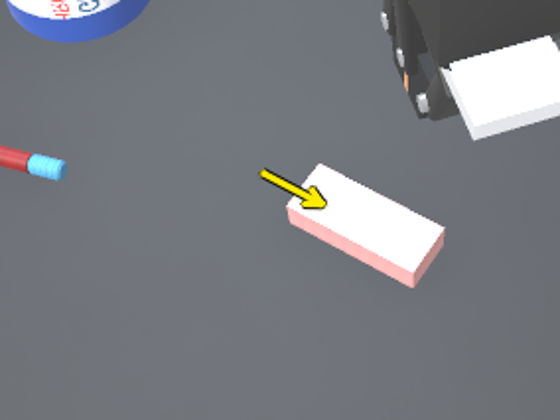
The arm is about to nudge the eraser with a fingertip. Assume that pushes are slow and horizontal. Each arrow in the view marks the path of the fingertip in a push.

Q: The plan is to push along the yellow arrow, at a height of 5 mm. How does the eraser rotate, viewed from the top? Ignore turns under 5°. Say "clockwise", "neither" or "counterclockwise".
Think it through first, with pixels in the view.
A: The push goes from [263, 173] to [322, 204].
In the view, it goes mostly right.
The center of mass is at [365, 225].
The push's line passes through the center of mass.
Pushing right, through the center of mass, slides it with almost no turn.
Answer: neither
